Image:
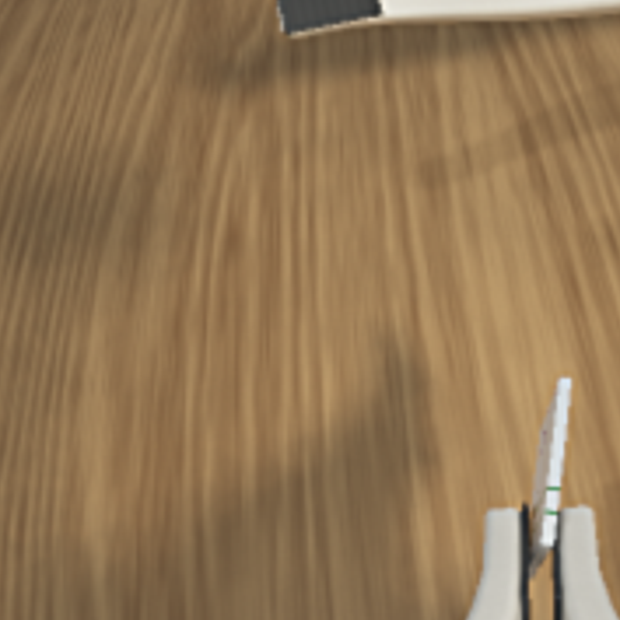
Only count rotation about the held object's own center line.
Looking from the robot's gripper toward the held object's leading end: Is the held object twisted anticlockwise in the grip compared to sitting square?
no
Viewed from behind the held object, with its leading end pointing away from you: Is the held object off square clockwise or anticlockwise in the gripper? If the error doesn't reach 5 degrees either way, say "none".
clockwise
